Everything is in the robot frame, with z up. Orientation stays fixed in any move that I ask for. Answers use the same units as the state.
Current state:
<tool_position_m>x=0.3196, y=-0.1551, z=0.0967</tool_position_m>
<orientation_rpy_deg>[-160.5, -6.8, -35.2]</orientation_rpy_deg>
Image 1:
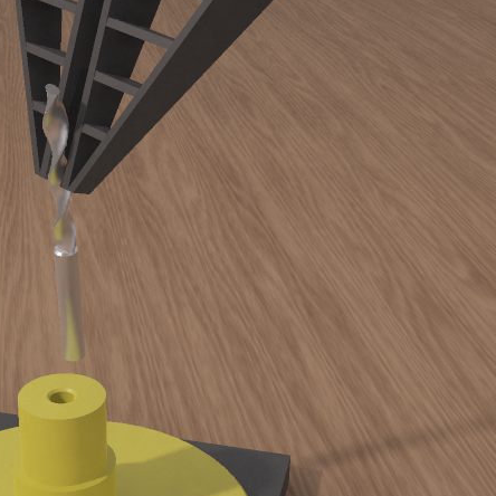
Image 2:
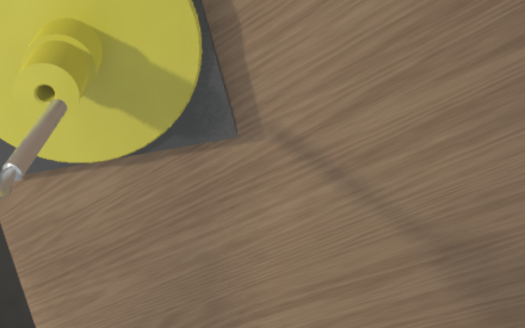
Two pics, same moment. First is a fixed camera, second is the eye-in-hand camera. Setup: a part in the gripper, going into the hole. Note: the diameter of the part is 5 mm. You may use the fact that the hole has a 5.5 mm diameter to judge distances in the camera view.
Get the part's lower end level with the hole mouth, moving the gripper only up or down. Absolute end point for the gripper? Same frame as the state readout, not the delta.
x=0.3196, y=-0.1551, z=0.0894
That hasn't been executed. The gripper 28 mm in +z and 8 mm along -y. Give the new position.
x=0.3196, y=-0.1631, z=0.1247
